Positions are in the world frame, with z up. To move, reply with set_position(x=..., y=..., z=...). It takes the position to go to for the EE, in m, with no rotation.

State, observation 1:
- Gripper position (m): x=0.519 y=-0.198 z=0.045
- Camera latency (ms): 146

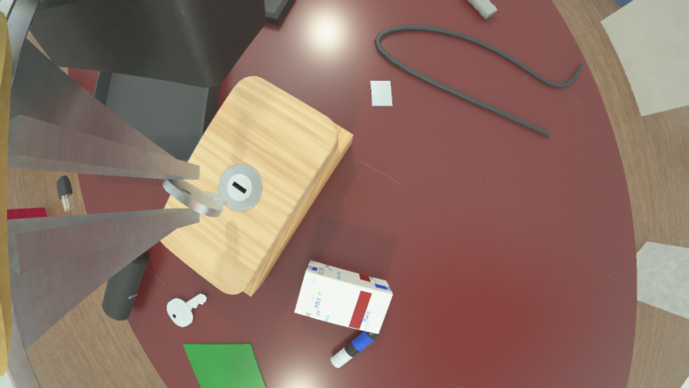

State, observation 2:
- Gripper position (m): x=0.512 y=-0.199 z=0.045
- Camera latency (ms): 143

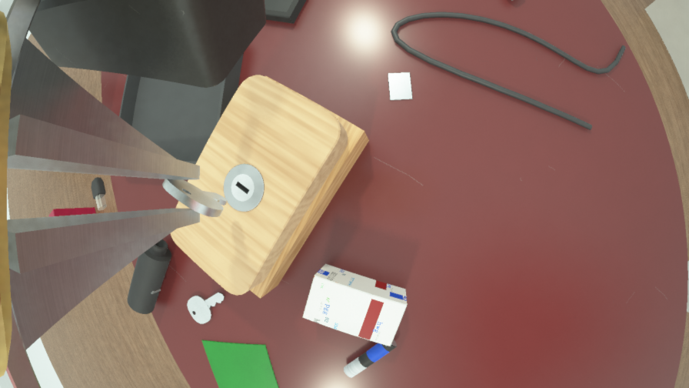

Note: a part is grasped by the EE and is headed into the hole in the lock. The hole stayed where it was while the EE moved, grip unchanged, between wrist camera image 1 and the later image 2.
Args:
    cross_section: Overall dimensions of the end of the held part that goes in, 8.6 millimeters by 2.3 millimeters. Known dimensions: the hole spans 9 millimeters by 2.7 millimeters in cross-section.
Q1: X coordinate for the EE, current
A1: 0.512

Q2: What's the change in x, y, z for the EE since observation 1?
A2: x=-0.007 y=-0.001 z=0.000

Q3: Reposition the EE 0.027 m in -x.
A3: set_position(x=0.485, y=-0.199, z=0.045)
